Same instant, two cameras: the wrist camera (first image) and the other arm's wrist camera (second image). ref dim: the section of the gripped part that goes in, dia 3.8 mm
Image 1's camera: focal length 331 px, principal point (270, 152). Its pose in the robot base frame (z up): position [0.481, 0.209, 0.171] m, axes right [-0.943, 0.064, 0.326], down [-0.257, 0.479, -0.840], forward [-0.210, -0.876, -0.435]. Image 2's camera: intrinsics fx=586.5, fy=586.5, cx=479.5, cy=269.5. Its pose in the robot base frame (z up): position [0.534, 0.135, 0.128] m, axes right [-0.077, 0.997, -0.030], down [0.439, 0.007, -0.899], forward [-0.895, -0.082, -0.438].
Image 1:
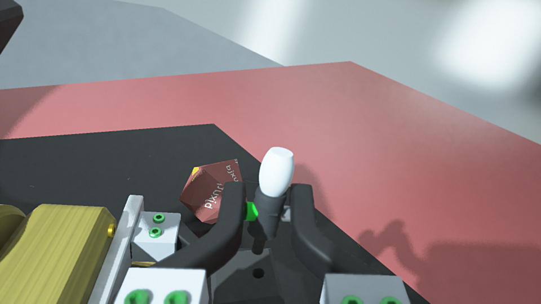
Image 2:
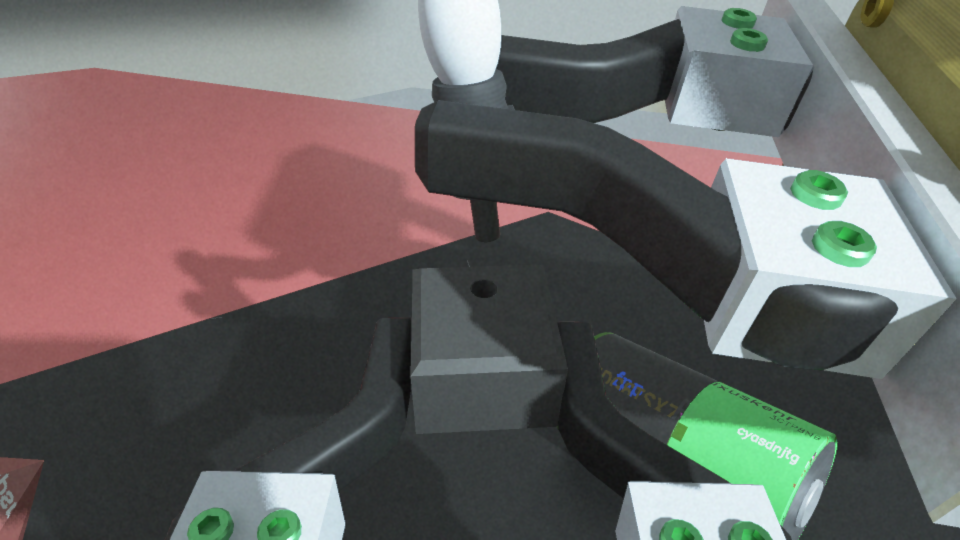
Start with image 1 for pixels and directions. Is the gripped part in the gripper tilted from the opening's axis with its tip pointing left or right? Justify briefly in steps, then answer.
Tip at (257, 251)
30 mm back along its center line: (276, 171)
If it were straight, that would be at (263, 178)
The difference has a component of 13.5 px right
At about 3.48 px/mm, that's 13.5 / 3.48 = 3.9 mm
Its back end leans asin(3.9 / 30) = 7° that way, so its tip points left
Answer: left

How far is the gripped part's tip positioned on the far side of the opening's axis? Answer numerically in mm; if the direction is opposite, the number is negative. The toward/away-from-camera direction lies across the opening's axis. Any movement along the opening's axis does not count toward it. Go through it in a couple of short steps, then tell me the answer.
Image 1: tip at (257, 251), opening at (258, 273)
Image 2: tip at (487, 236), opening at (484, 288)
Let g be the gap along the axis, d the offset away from image 1's camera, and s the offset to the right in image 1
s ≈ -1.1 mm
In image 1 it looks 6.7 mm out along the axis: 0.61 g + 0.79 d + 0.01 s = 6.7
In image 2 it looks 0.3 mm across the axis (right is positive): -0.99 d + 0.14 s = 0.3
Solving: g = 11.6 mm, d = -0.5 mm
Answer: -0.5

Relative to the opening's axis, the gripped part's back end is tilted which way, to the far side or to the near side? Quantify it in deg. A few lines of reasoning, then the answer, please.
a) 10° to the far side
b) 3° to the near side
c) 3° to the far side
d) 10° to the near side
If it were straight, the gripped part would be seen about 41° from end-on
It's seen about 51° from end-on
Its back end leans 51 - 41 = 10° to the far side, so its tip points to the near side
Answer: a

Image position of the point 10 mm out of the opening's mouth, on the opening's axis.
(260, 253)

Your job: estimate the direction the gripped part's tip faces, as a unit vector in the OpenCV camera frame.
[-0.21, 0.90, 0.38]

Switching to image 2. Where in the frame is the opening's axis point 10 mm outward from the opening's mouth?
(485, 240)

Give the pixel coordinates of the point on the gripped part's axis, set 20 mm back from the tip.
(470, 102)

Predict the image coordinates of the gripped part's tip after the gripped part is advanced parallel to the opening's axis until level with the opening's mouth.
(485, 293)

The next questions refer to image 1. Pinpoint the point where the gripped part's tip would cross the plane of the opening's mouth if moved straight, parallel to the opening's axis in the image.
(255, 274)

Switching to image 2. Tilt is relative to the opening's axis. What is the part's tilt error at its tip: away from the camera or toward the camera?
The tip is off by 9° toward the camera.
